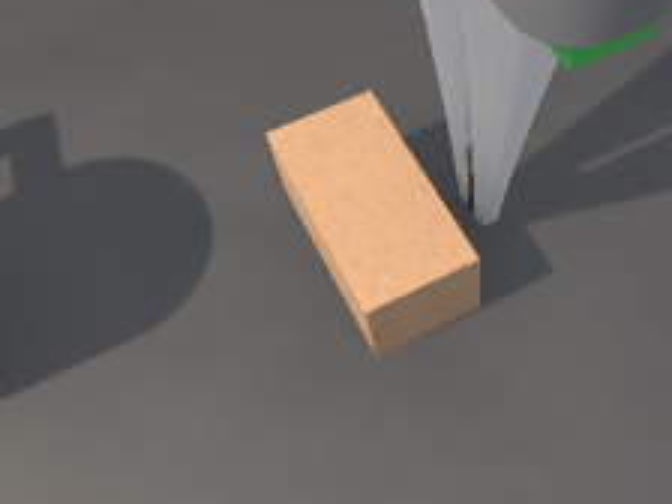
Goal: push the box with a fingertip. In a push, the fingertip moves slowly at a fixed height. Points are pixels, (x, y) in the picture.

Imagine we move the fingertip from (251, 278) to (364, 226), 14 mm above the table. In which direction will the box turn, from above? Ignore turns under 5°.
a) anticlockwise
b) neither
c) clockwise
b
